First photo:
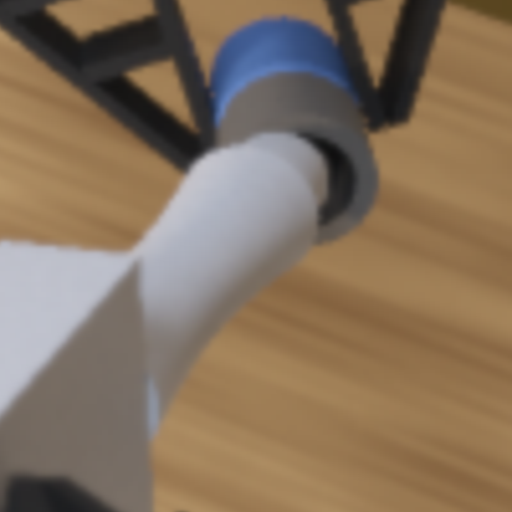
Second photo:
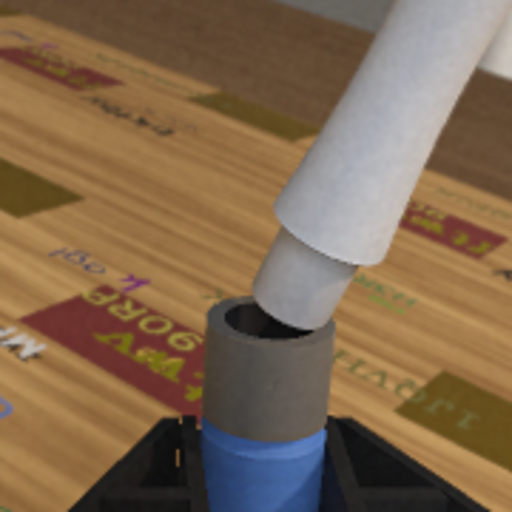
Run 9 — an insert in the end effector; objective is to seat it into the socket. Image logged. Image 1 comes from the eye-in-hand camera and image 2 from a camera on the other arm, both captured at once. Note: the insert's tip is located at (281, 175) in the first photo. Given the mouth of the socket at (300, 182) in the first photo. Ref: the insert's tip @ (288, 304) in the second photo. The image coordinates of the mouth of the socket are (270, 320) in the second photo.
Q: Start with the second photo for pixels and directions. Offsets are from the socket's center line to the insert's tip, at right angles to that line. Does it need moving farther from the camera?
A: Yes.
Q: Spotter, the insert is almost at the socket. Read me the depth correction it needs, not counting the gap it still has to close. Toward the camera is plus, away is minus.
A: -2.1 mm
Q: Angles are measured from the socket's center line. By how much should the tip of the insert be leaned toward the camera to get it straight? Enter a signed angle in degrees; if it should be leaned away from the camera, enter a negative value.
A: 7.2°
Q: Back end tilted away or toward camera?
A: toward
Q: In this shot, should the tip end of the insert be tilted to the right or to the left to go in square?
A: It should be tilted to the right.
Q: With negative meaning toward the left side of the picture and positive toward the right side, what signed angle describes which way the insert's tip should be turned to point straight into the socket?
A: +20.6°
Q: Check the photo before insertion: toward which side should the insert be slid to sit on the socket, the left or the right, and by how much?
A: The left, 1.5 mm
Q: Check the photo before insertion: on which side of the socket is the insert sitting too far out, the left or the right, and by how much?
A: The right, 1.5 mm
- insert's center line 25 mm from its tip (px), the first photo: (174, 292)
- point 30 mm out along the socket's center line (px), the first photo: (342, 371)
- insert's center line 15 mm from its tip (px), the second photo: (363, 164)
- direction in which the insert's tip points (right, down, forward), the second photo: [-0.35, 0.82, 0.45]
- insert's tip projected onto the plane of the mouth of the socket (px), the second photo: (286, 330)
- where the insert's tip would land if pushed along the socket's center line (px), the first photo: (279, 161)
